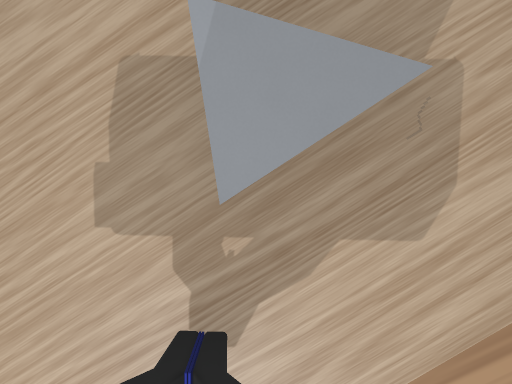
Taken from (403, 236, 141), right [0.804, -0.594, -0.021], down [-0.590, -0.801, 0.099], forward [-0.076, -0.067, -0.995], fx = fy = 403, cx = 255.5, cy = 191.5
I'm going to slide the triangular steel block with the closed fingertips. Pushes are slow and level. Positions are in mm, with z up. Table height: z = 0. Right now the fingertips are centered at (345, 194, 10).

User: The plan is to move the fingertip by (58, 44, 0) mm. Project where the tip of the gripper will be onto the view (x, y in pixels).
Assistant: (263, 148)

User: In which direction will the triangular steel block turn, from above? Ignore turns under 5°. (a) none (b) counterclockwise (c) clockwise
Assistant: c

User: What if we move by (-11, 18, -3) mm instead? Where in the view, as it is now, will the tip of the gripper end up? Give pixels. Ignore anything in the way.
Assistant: (148, 327)
